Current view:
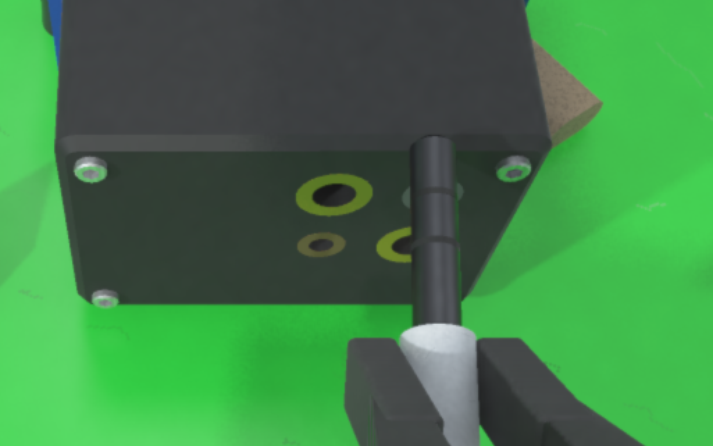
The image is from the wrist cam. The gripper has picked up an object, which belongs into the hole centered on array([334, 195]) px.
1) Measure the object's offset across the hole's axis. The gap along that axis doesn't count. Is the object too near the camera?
Yes
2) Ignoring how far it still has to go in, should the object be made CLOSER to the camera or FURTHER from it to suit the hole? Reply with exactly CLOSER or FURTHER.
FURTHER
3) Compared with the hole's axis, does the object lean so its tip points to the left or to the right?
Right
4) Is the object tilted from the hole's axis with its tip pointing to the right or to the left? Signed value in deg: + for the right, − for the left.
5
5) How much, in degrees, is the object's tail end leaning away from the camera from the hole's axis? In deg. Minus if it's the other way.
1
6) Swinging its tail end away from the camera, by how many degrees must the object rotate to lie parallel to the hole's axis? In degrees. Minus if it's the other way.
-1
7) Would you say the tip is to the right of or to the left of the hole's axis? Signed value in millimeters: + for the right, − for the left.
15.0
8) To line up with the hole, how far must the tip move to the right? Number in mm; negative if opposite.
-15.0
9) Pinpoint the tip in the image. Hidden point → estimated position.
(432, 143)
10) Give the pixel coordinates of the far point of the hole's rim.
(336, 206)
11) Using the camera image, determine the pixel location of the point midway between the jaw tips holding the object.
(432, 374)
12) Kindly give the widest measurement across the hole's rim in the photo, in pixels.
45 px
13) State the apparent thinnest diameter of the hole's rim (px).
24 px
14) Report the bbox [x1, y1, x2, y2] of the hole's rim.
[311, 183, 356, 207]
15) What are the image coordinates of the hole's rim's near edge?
(331, 183)
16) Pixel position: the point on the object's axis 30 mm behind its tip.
(437, 338)
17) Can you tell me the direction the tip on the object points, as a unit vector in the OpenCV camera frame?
[0.08, -0.91, 0.41]
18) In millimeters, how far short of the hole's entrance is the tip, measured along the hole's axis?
2.7 mm
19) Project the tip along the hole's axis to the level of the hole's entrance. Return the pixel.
(430, 128)
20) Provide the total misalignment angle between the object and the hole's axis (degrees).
5 deg
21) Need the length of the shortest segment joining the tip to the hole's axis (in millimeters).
20.8 mm
